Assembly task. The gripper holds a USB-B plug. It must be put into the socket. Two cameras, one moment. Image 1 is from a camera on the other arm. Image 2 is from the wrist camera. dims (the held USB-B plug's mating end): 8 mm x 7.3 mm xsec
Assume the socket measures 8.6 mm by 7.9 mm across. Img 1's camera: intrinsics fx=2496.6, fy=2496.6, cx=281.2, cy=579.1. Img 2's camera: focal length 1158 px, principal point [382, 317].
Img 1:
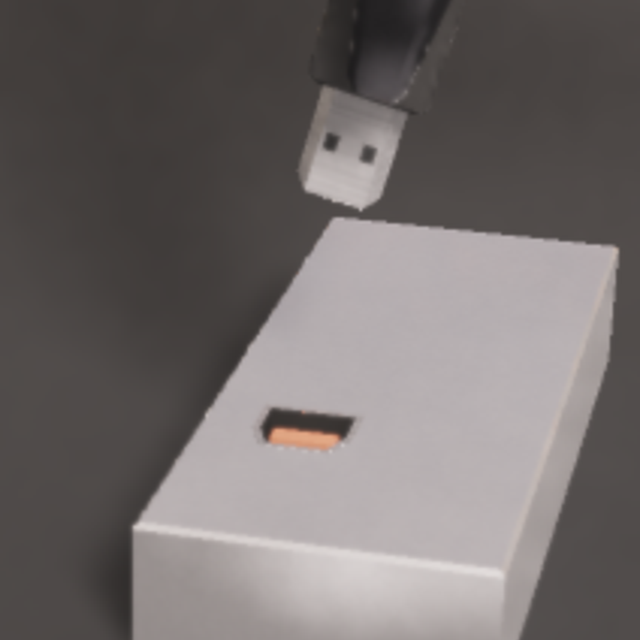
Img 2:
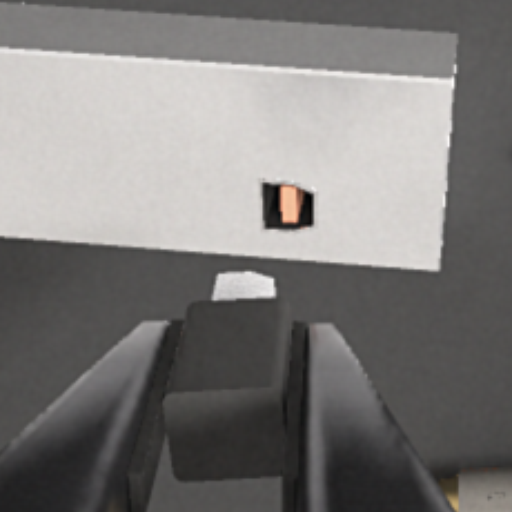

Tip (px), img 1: [339, 183]
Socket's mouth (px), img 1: [304, 429]
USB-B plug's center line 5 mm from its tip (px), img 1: [353, 137]
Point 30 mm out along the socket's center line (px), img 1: [313, 131]
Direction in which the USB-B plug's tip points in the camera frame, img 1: [-0.25, 0.75, 0.62]
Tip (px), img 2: [248, 298]
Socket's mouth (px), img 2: [288, 207]
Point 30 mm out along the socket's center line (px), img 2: [253, 337]
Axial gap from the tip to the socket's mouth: 25 mm
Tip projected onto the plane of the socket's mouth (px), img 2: [278, 194]
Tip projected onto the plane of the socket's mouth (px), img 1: [331, 425]
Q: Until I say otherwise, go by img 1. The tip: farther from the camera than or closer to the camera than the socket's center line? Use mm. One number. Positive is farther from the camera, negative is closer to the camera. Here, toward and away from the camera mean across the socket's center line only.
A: +1
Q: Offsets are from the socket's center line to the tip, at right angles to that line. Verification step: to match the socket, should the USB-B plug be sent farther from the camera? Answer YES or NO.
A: NO
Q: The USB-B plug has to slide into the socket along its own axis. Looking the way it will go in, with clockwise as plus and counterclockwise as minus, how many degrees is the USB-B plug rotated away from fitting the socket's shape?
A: -4.6°
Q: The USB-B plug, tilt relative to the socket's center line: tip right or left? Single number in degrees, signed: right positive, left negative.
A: -13.8
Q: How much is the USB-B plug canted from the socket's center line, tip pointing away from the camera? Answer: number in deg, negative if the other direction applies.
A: +10.4
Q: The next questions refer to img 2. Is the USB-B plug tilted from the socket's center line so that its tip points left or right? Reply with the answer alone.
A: Left
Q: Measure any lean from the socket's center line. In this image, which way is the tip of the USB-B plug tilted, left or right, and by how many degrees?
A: Left, 3.0 degrees
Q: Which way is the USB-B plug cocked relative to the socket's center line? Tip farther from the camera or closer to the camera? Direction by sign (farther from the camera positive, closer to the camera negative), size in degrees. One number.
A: +17.0
